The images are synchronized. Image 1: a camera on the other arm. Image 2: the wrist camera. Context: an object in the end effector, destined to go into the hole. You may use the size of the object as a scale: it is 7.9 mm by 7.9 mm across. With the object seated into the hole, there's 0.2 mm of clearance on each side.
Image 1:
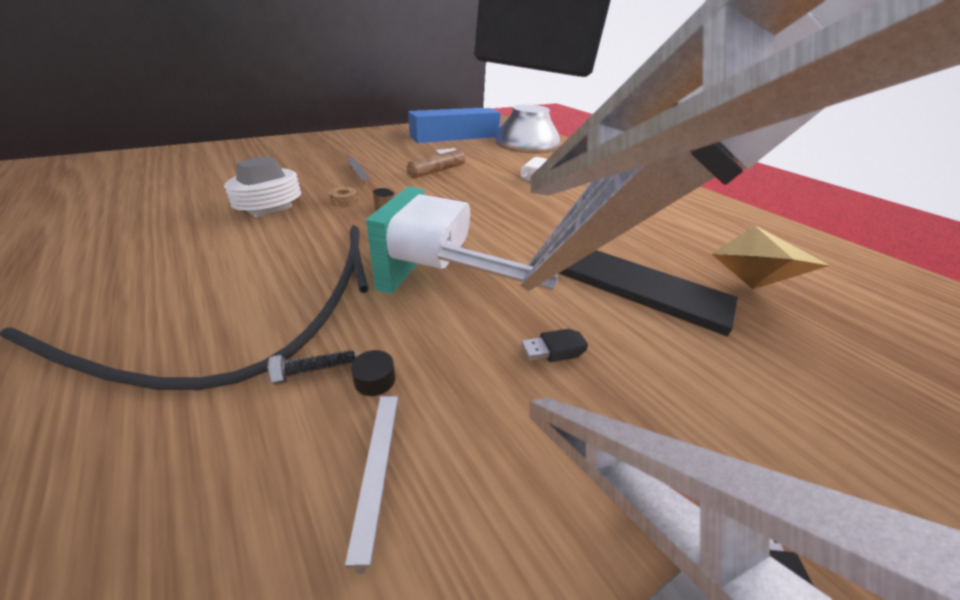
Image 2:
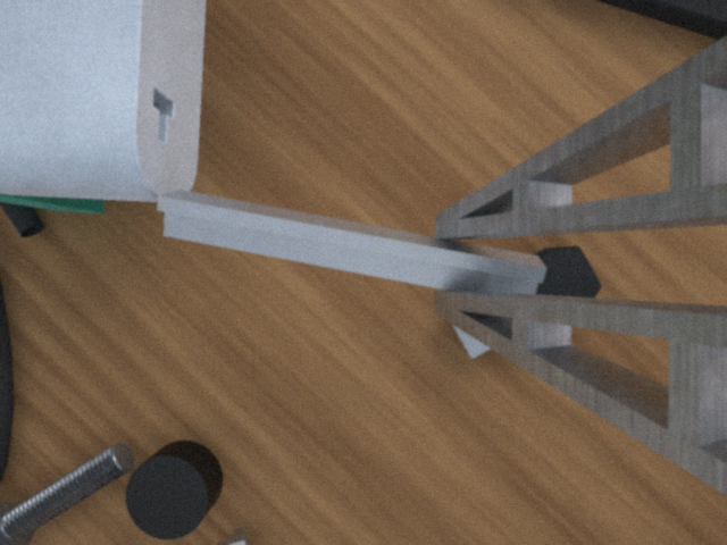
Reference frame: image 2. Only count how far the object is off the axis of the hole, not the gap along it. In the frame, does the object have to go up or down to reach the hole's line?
It has to go up in the frame.
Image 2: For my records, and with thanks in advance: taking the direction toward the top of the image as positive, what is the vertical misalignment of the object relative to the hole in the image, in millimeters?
-17.1 mm
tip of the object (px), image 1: (441, 252)
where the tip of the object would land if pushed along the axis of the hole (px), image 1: (438, 252)
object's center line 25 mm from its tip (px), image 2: (300, 238)
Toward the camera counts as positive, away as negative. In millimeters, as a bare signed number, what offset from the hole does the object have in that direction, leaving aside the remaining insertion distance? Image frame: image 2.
3.2
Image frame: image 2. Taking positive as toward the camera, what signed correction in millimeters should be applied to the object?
-3.2 mm
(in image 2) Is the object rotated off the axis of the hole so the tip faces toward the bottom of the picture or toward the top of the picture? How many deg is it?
7 degrees up
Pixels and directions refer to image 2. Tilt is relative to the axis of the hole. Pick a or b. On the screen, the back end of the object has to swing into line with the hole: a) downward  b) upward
b
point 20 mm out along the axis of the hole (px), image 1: (480, 245)
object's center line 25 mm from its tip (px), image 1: (481, 263)
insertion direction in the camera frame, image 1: [-0.96, -0.22, 0.20]
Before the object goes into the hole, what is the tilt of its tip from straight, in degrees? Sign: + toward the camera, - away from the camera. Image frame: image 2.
-2°
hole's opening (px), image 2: (163, 118)
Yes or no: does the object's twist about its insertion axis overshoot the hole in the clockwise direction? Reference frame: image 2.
No
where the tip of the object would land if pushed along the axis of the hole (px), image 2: (158, 213)
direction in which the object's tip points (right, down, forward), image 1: [-0.91, -0.28, 0.31]
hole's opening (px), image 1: (448, 238)
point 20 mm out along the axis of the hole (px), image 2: (271, 122)
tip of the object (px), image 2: (168, 213)
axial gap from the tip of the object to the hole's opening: 1.8 mm
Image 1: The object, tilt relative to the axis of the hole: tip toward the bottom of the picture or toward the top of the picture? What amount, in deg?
3 degrees up
